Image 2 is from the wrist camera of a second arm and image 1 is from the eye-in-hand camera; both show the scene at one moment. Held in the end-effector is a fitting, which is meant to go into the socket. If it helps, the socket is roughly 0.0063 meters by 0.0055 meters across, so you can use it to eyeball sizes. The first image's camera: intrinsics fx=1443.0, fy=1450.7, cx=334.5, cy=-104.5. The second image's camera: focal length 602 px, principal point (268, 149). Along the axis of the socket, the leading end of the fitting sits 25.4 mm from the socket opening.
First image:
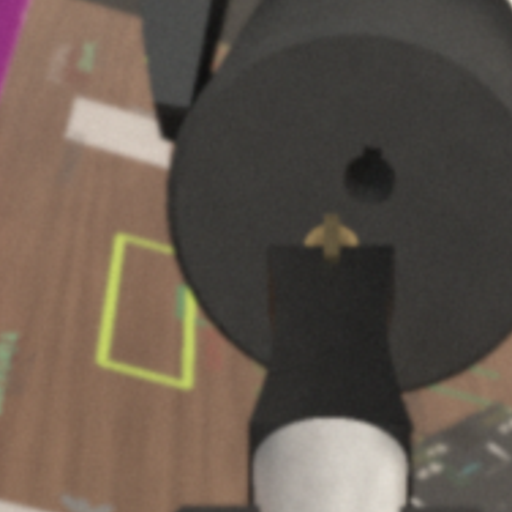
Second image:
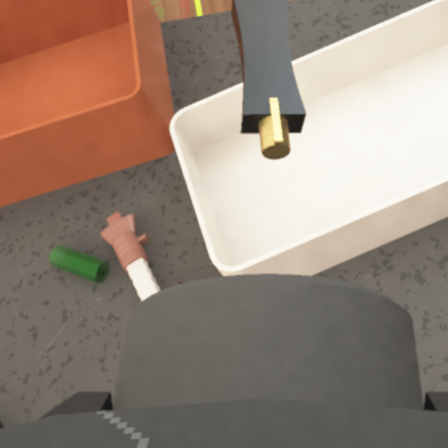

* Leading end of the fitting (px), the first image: (331, 249)
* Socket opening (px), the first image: (369, 179)
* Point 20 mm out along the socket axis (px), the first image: (354, 255)
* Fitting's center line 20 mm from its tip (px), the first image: (330, 361)
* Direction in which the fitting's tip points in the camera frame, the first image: [0.00, -0.16, 0.99]
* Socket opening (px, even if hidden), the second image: (263, 312)
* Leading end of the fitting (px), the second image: (276, 152)
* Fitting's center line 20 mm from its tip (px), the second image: (265, 58)
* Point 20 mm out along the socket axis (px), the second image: (264, 189)
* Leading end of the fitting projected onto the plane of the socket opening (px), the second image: (277, 307)
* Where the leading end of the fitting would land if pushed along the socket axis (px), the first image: (354, 154)
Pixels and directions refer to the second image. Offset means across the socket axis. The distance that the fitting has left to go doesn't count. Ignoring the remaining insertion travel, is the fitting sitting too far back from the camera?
No.
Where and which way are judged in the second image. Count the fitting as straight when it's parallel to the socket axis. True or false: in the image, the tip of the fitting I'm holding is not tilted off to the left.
True
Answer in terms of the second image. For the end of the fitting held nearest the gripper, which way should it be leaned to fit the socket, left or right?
right
